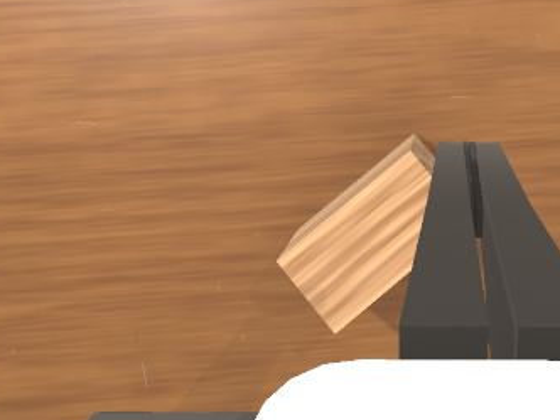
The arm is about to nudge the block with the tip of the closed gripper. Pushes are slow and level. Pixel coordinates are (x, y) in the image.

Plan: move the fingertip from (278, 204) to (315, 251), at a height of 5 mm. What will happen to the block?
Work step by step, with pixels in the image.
In the image, it goes mostly down.
The center of mass is at (377, 225). Projected to the push's height, it's at (381, 215).
The push's line passes left of the center of mass.
Pushing down, left of the center of mass, turns it counterclockwise.
Answer: It slides, and turns counterclockwise by about 30° (seen from above).
